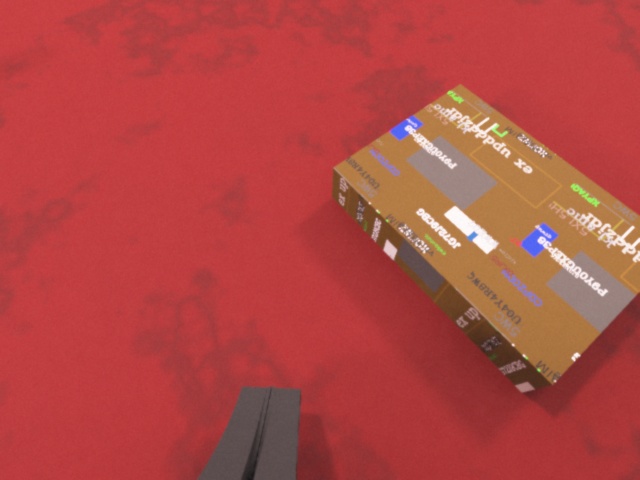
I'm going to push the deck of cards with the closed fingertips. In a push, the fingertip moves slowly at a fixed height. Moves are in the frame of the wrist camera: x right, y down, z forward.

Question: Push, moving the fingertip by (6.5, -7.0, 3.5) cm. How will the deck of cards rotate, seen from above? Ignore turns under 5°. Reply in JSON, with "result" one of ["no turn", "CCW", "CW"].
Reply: {"result": "CW"}

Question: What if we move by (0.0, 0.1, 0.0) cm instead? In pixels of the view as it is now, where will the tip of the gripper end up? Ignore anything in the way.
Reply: (272, 398)

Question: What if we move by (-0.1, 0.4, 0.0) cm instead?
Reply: (268, 411)

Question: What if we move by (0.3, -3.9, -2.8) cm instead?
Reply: (271, 265)

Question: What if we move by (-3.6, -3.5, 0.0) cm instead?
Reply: (144, 271)
